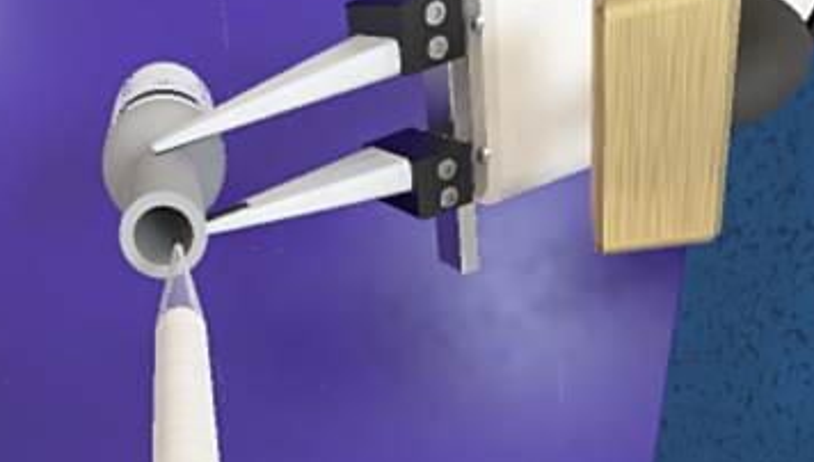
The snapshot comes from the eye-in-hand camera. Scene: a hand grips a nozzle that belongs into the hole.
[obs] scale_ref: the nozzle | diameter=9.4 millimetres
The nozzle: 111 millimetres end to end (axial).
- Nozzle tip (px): (177, 247)
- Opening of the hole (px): (163, 236)
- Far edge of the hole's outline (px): (164, 265)
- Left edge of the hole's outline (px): (133, 236)
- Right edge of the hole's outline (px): (193, 235)
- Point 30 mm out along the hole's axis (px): (163, 282)
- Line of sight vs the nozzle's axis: 19.2 degrees
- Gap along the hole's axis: 8 mm
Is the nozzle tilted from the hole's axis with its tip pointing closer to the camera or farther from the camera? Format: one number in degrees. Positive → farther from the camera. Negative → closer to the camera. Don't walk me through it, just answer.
0.0
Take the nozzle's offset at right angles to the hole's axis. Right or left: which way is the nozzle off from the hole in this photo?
It's off to the right.
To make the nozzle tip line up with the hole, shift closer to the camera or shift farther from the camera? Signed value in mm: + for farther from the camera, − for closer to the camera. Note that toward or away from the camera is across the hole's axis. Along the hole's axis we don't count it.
0
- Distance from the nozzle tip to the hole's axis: 3 mm
